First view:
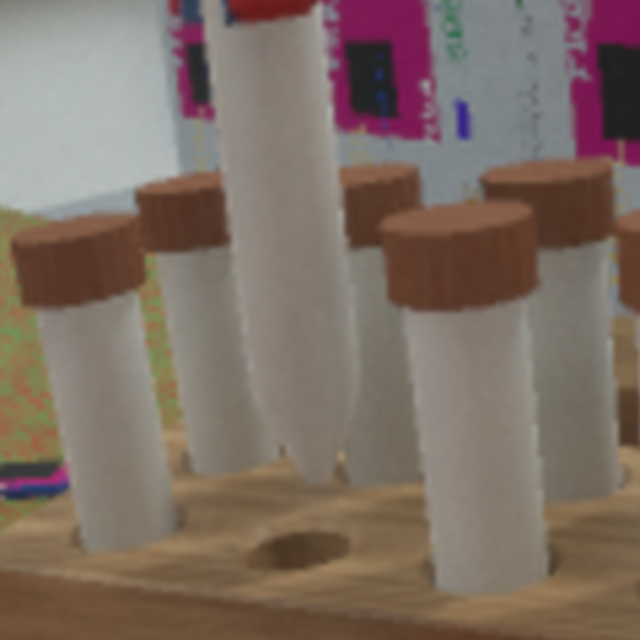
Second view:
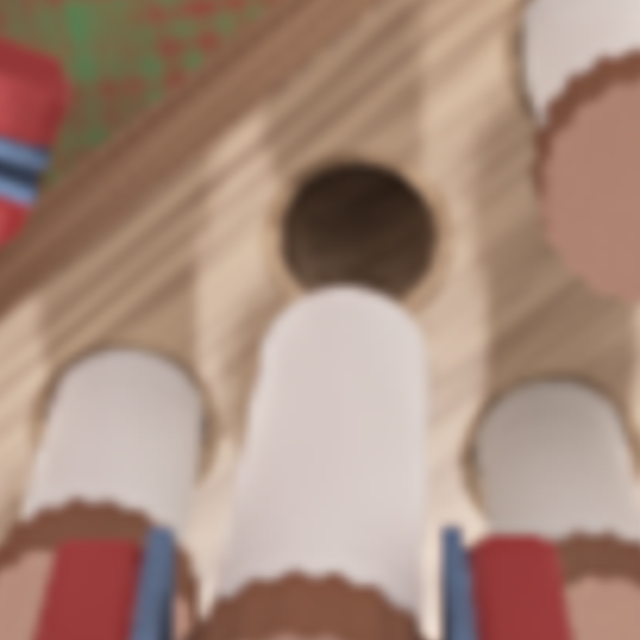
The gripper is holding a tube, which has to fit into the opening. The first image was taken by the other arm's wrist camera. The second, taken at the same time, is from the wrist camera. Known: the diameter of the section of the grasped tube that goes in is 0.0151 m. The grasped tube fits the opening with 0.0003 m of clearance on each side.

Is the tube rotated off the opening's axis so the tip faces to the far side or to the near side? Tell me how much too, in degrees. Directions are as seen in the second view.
0°
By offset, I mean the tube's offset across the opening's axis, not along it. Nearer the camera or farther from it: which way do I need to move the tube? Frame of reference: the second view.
Nearer the camera.
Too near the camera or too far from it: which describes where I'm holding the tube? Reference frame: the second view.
Too far from it.
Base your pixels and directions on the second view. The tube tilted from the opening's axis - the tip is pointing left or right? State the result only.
Right
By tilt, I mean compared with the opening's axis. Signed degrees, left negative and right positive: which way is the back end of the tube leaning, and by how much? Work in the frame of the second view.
-2°
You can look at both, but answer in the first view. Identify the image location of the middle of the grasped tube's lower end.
(318, 479)
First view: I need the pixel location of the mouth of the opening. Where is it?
(296, 543)
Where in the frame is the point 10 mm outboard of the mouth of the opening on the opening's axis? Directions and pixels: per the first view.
(286, 478)
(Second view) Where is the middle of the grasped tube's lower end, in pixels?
(351, 316)
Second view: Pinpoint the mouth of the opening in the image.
(358, 243)
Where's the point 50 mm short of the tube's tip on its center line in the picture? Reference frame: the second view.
(326, 539)
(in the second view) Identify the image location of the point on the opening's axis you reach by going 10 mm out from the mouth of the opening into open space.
(359, 276)
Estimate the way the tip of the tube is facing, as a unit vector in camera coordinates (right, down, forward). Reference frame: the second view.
[-0.03, -0.33, 0.94]
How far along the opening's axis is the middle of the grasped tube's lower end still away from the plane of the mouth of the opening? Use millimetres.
9.0 mm
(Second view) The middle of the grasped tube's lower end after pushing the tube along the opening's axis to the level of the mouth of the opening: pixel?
(350, 285)
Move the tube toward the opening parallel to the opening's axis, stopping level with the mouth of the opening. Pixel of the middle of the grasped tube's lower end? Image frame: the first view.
(327, 537)
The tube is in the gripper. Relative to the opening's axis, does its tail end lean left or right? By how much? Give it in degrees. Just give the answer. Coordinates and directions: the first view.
Right, 1°
